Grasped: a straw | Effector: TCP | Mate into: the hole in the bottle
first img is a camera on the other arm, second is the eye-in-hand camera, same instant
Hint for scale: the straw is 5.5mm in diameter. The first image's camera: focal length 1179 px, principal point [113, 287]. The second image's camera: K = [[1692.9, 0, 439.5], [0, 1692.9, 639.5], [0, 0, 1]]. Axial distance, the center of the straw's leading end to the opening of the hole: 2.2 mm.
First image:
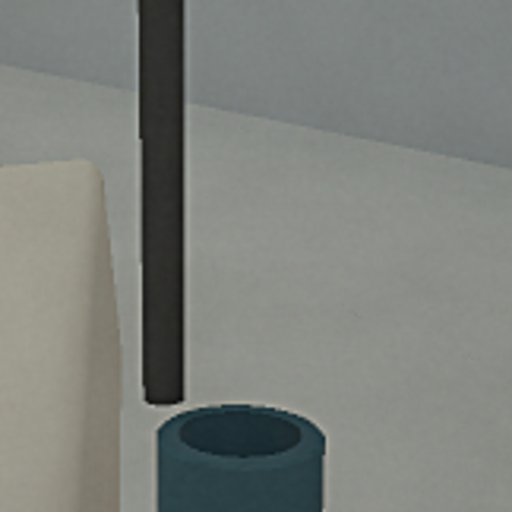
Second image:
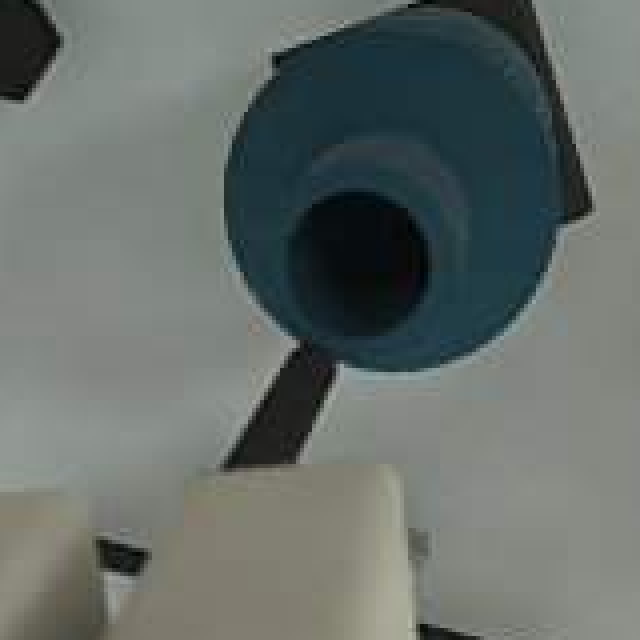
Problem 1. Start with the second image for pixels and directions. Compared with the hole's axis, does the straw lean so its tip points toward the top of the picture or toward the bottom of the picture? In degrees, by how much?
0°
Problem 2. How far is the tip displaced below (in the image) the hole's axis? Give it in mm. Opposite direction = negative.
10.4
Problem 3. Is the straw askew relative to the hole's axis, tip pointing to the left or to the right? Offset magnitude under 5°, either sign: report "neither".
neither
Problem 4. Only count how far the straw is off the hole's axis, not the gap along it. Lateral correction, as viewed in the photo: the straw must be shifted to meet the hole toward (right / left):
Right
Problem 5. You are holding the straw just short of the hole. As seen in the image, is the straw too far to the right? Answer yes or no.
No
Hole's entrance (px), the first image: [239, 433]
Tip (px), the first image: [164, 398]
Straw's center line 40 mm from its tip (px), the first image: [161, 86]
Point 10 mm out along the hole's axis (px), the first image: [240, 356]
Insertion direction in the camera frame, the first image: [0.02, 0.97, 0.25]
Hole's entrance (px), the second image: [357, 265]
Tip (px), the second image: [311, 368]
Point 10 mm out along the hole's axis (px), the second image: [347, 283]
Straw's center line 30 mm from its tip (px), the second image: [270, 444]
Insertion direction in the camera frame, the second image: [0.05, -0.38, 0.93]
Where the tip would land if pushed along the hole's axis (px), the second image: [313, 363]
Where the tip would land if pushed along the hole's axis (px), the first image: [164, 414]
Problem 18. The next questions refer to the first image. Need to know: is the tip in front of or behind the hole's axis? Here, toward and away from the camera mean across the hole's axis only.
Behind
